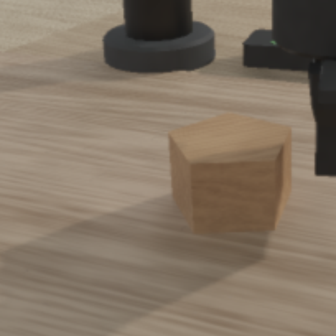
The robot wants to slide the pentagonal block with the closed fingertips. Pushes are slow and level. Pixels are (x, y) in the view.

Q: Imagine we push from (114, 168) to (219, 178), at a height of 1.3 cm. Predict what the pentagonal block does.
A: It slides along with almost no turn.
